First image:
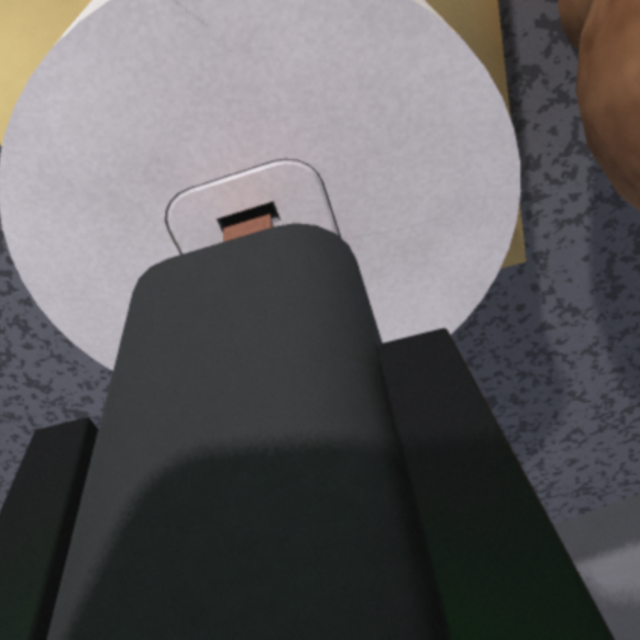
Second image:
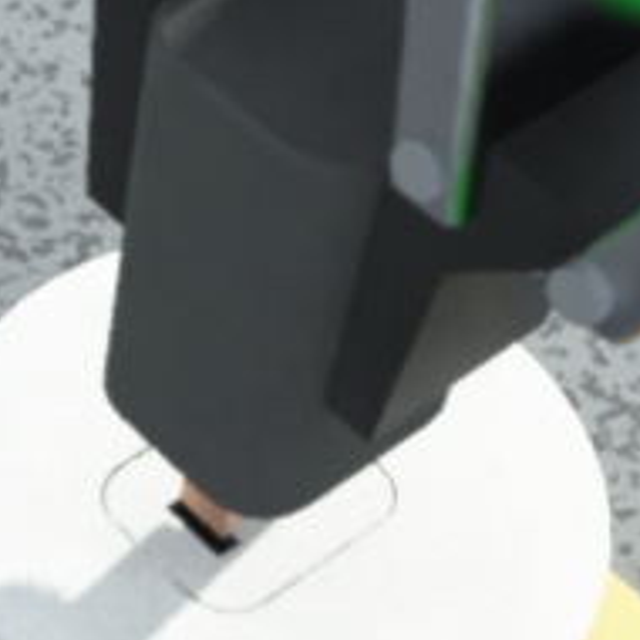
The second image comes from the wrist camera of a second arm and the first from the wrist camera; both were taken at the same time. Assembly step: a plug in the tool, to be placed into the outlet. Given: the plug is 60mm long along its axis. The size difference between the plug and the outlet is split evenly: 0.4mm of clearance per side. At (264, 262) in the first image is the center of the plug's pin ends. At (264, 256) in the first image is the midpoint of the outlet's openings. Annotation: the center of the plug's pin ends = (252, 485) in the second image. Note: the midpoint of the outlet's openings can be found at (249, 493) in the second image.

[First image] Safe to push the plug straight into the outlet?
Yes. It's lined up and straight, so guide it straight in.
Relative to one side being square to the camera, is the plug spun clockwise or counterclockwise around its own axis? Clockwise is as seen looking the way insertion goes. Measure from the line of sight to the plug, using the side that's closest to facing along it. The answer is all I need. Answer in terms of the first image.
Counterclockwise
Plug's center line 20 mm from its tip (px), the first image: (267, 368)
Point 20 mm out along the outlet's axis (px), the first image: (267, 359)
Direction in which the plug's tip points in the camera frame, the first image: [0.01, -0.60, 0.80]
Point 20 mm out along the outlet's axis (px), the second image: (280, 364)
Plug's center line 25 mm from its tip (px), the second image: (291, 319)
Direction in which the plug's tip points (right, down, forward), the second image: [-0.05, 0.62, 0.78]
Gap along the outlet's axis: 1 mm
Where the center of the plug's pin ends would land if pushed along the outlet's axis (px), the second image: (250, 493)
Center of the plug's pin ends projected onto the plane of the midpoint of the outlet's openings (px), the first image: (264, 256)
